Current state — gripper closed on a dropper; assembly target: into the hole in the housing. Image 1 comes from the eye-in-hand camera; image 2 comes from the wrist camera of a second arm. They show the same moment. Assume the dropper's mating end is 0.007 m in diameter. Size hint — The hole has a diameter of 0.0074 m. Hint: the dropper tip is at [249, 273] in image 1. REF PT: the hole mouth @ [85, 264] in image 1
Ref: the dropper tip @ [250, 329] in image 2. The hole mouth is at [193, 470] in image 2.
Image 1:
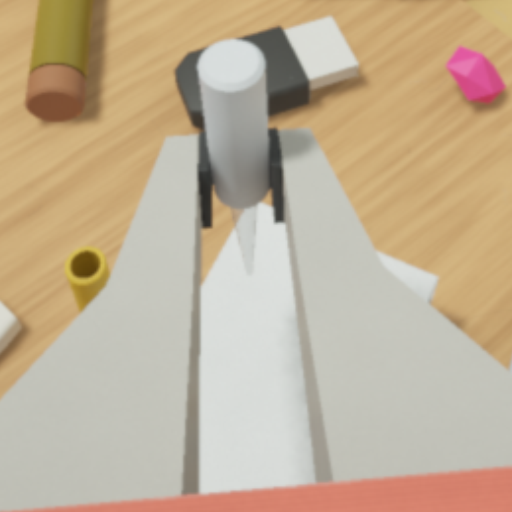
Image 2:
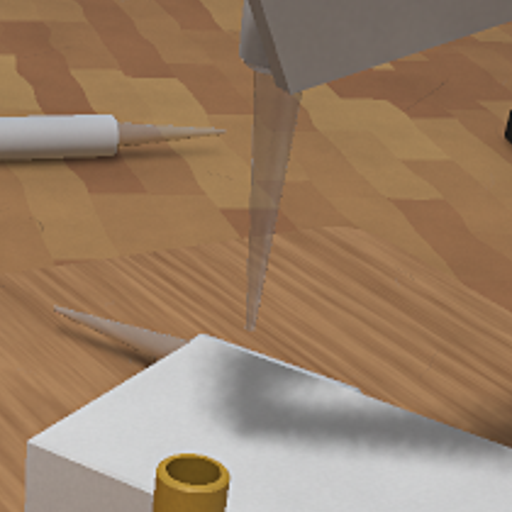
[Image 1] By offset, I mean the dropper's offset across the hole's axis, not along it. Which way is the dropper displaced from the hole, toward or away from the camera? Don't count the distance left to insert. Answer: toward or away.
toward
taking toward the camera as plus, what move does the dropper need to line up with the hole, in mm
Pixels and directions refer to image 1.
-14 mm
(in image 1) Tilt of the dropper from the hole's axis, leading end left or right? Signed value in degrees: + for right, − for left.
+1
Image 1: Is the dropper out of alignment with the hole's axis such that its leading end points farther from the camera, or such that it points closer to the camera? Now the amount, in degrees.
closer, 2 degrees
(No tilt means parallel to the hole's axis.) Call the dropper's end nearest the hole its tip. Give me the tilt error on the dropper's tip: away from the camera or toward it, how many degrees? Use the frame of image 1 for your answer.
Toward the camera, 2°
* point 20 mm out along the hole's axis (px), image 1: [71, 223]
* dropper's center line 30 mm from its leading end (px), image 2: [274, 122]
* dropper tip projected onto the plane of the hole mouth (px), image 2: [247, 348]
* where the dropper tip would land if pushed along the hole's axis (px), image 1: [249, 279]
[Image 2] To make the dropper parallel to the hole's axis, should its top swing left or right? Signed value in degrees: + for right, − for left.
+1
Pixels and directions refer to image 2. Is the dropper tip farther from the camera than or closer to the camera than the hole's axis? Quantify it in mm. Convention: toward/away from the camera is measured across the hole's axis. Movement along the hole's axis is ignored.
farther, 39 mm
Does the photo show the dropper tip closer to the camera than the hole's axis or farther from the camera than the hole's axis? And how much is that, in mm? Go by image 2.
farther, 39 mm
